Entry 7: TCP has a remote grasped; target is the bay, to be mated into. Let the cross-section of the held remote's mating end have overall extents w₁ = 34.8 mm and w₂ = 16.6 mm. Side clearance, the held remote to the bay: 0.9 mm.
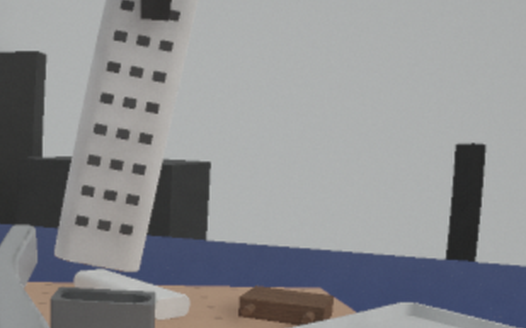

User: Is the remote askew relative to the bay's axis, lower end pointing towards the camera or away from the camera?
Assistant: away

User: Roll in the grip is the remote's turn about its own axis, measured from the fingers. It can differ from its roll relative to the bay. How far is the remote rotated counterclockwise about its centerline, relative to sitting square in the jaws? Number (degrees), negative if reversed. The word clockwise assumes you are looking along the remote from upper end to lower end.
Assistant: 2

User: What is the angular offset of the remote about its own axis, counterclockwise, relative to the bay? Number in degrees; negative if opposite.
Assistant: 6

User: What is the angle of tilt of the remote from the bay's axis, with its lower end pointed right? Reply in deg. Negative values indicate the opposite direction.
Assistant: -9

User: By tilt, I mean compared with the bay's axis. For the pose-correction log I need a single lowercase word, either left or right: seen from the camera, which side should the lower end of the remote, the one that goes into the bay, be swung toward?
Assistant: right

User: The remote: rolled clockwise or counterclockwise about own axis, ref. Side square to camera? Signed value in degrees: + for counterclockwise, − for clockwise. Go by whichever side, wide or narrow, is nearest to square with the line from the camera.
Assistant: 2

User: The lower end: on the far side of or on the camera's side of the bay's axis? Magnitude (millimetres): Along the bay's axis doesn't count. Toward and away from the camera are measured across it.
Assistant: Can't tell exactly from this view: somewhere between 6.0 mm to the camera's side and 7.0 mm to the far side. A closer look or another angle would help.

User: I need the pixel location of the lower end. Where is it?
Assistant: (96,260)

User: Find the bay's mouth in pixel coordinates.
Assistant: (104,295)

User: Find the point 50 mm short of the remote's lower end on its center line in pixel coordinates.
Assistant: (121,139)

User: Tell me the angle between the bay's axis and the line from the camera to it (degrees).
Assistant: 76°

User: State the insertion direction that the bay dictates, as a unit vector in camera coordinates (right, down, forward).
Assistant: [-0.05, 0.99, 0.15]

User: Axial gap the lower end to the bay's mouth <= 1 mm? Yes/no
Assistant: no

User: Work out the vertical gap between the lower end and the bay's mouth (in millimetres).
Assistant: 15.1 mm

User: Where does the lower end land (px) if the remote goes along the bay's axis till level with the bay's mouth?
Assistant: (95,296)

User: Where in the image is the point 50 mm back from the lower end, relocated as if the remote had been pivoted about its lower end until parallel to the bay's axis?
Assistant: (101,136)

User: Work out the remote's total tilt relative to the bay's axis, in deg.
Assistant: 11°
